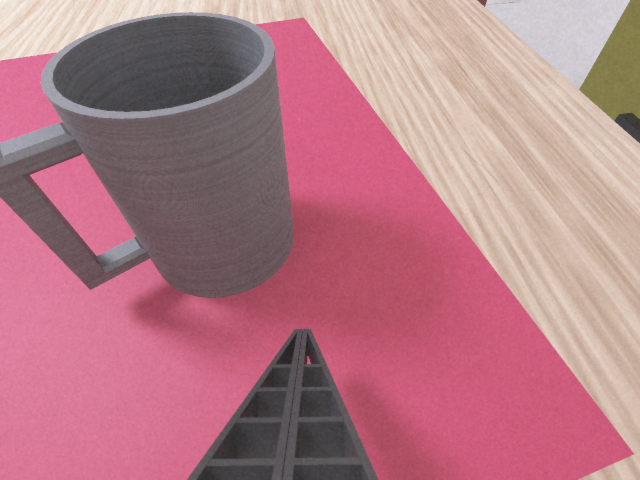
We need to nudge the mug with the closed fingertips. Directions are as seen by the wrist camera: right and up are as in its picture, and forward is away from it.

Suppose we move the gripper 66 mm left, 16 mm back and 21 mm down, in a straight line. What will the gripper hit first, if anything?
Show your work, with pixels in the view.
Path of the gripper's tip: (302, 340) to (109, 414)
Height above the table: 24 mm to 24 mm
Nothing is in the way.
Answer: Nothing
